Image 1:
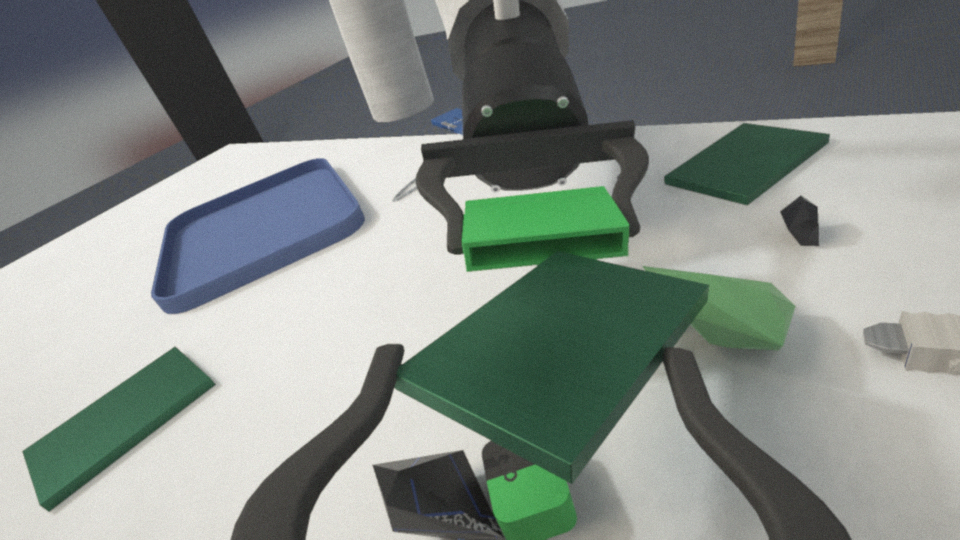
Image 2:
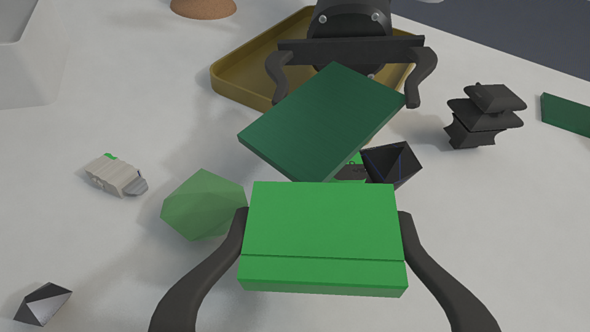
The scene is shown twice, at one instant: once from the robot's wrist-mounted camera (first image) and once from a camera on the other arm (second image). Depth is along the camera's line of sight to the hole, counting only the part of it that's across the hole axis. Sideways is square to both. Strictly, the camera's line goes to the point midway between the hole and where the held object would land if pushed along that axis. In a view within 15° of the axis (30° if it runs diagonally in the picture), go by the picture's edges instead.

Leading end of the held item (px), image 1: [626, 273]
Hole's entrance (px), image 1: [545, 249]
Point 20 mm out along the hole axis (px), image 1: [552, 276]
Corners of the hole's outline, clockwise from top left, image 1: [468, 247], [622, 231], [622, 251], [471, 266]
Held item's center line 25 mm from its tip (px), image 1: [590, 307]
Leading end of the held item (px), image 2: [272, 164]
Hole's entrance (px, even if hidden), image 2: [322, 189]
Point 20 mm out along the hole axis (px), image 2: [322, 155]
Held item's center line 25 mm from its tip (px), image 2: [305, 135]
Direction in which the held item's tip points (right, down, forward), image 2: [-0.68, 0.62, -0.40]
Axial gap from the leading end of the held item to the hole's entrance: 17.0 mm
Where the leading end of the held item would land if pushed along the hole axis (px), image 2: [268, 192]
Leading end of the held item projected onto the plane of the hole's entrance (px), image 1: [614, 251]

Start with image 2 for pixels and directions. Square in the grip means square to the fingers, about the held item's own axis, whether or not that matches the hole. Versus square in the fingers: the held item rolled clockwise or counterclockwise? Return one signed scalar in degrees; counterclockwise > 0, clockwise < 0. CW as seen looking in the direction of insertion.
4

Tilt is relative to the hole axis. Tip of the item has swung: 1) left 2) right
1

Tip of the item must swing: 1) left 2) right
2

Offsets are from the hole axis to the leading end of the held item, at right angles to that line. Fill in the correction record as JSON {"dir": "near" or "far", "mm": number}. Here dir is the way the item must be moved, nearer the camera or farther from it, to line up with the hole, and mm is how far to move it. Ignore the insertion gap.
{"dir": "near", "mm": 6.1}

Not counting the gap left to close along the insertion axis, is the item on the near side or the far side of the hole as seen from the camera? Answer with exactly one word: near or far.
far

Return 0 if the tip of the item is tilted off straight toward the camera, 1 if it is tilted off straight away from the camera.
1

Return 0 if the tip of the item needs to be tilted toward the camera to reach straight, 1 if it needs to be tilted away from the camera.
0

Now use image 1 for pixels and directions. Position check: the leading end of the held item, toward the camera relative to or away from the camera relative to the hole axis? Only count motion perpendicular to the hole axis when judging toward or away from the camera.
Away
